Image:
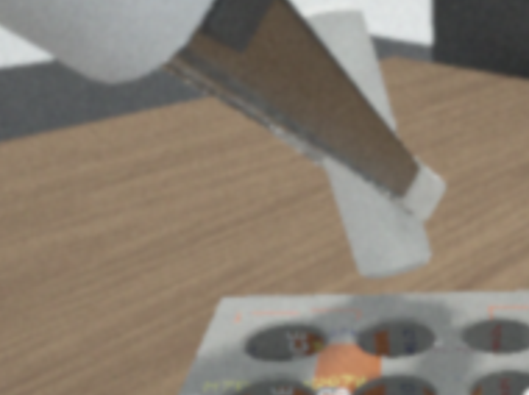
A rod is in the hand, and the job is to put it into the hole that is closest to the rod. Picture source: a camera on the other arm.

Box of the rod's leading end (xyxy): [368, 262, 426, 278]
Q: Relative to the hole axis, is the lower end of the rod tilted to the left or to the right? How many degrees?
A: Right, 12°
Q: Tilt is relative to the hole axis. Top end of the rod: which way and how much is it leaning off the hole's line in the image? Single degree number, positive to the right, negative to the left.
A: -12°
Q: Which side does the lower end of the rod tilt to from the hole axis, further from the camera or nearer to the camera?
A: Nearer
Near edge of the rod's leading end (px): (396,274)
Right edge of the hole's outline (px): (436,334)
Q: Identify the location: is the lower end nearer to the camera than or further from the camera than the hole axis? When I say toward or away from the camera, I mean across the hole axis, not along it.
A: Further
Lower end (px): (397,270)
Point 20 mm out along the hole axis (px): (390,267)
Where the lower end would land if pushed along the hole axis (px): (401,319)
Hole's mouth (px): (396,336)
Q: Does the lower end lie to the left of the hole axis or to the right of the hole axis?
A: Right
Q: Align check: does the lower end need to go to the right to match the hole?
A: No
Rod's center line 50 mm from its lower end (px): (337,70)
